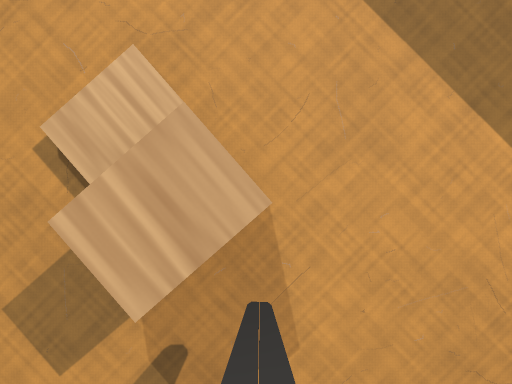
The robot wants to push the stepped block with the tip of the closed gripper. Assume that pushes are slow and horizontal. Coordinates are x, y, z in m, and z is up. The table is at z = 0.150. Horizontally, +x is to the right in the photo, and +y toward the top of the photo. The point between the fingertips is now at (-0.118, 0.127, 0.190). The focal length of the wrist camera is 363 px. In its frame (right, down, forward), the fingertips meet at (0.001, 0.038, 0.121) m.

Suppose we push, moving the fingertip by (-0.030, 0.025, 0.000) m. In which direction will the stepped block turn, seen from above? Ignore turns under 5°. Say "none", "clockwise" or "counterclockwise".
clockwise

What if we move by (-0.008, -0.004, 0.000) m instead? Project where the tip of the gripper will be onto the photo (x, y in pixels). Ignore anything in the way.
(233, 317)

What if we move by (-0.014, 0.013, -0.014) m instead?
(222, 258)

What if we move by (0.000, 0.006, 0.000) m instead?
(259, 289)

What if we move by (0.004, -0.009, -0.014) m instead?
(270, 319)

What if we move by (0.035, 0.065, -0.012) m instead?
(355, 117)

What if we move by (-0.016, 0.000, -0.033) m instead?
(220, 280)

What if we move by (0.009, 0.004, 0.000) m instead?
(285, 293)
